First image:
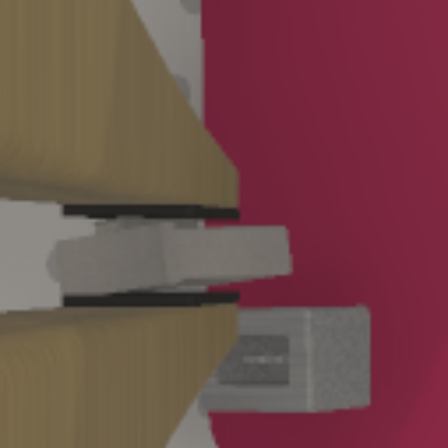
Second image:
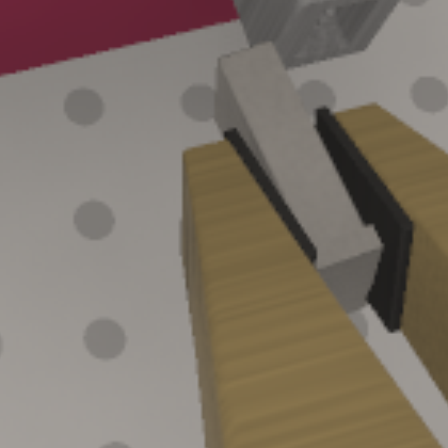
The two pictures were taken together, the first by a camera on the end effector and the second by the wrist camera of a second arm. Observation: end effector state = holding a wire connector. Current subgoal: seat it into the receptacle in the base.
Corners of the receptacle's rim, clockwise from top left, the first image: (215,335), (288,334), (289,386), (216,385)
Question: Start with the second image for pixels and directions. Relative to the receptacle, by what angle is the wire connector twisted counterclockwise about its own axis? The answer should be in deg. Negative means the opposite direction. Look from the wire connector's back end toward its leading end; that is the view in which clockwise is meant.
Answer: 6
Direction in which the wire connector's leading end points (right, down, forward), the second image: [-0.32, -0.82, 0.48]
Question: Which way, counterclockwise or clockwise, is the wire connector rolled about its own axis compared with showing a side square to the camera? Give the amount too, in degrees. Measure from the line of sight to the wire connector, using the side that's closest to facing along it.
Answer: 15 degrees clockwise
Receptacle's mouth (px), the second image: (335,29)
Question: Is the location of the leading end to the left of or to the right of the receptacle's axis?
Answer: Left
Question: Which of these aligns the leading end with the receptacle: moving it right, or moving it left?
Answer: Right
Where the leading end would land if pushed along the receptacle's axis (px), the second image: (227,41)
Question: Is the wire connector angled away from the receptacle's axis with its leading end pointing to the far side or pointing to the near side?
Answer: Far side
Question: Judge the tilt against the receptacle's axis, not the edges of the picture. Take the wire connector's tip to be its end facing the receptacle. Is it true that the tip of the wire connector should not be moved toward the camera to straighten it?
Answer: No
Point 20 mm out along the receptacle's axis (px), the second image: (414,237)
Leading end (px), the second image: (241,78)
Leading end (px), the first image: (248,256)
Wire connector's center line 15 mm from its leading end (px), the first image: (153,260)
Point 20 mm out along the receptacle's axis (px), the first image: (96,371)
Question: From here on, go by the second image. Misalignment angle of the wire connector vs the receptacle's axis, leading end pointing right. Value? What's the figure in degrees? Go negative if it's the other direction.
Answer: -6
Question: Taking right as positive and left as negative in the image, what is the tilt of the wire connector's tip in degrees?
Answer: -6°
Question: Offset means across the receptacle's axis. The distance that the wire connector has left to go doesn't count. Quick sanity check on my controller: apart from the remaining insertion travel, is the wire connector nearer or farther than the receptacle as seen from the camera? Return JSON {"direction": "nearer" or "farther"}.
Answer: {"direction": "nearer"}
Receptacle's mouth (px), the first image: (252,360)
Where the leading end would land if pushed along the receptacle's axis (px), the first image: (273,256)
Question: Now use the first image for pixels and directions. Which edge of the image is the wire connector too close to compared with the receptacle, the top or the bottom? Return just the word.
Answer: top
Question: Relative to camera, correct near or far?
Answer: Far
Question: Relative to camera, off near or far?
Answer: Near
